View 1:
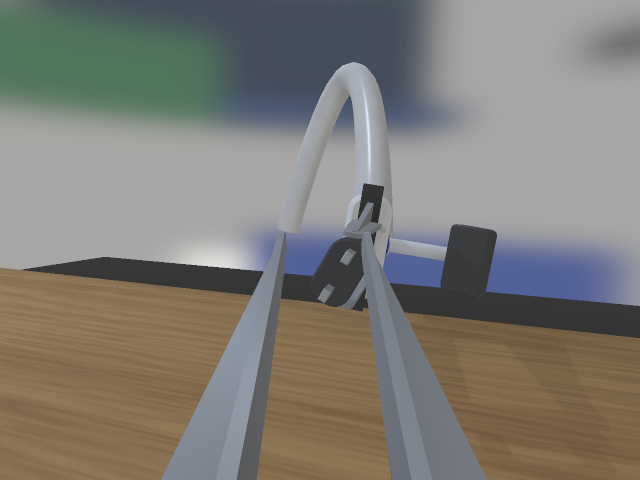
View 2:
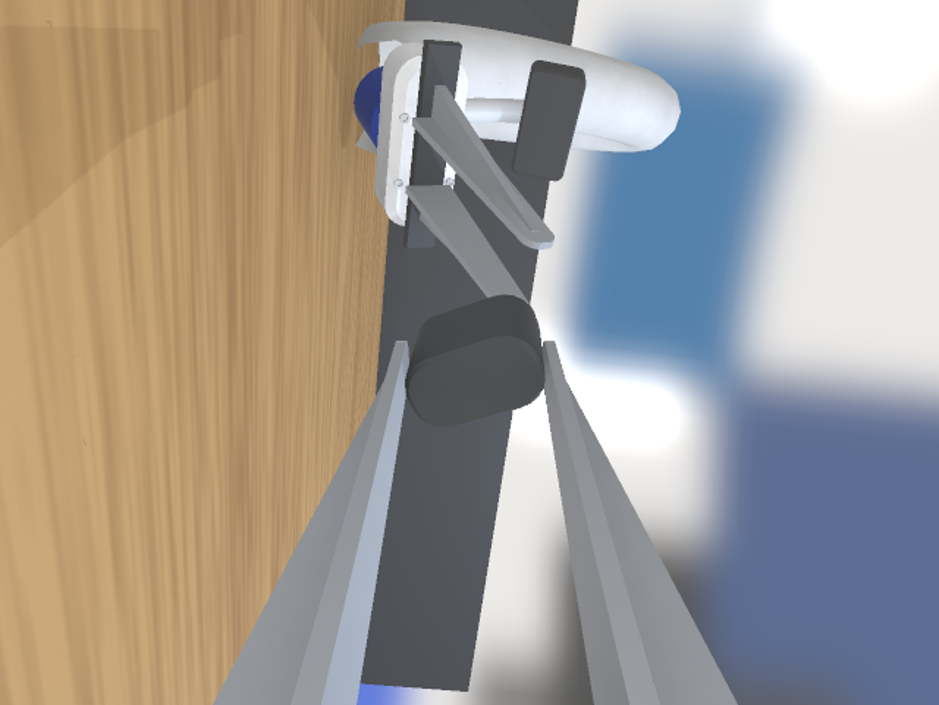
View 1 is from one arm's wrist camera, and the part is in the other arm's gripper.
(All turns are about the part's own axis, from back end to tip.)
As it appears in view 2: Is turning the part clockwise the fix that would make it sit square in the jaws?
yes
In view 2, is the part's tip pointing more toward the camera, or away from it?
away
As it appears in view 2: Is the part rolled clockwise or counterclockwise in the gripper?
counterclockwise
